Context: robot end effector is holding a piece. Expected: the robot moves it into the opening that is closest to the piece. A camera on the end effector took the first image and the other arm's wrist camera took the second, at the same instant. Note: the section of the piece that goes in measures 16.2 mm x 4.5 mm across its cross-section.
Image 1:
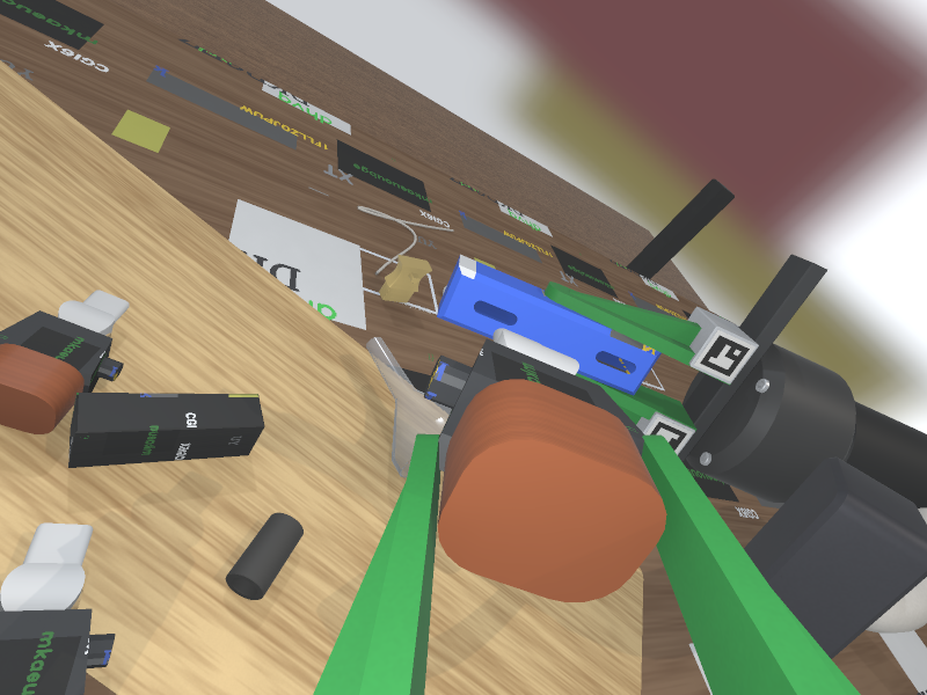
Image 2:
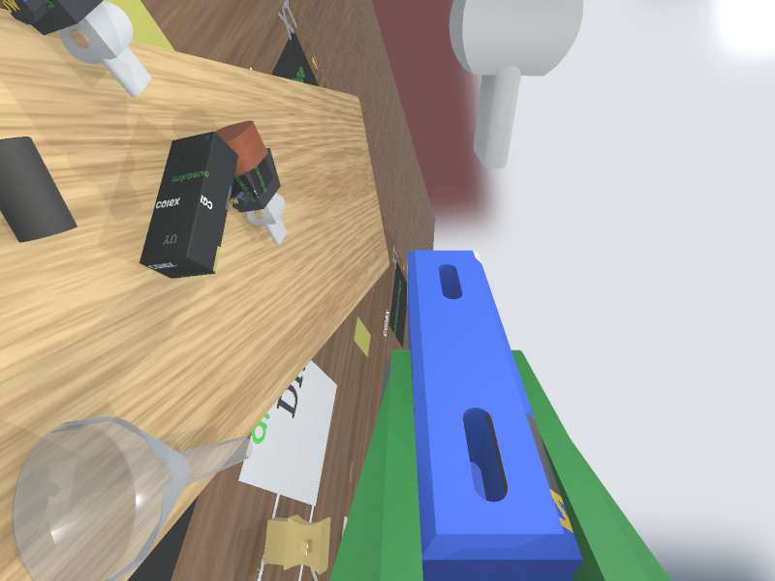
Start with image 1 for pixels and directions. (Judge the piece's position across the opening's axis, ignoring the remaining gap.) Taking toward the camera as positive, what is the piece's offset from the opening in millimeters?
2.2 mm
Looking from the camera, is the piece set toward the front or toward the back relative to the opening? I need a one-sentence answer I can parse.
It is set toward the front.
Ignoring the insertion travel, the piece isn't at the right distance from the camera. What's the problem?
It's too close to the camera.
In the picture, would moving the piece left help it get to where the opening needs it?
Yes
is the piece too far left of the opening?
no
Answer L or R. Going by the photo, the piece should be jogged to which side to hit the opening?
L
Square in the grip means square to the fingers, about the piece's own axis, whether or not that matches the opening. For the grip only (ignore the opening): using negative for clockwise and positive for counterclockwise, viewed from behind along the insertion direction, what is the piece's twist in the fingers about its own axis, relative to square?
-23°
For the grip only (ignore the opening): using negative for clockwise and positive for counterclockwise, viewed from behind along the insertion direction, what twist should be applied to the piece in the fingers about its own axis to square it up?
23°
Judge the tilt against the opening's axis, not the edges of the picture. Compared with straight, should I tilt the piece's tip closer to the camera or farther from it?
Closer to the camera.
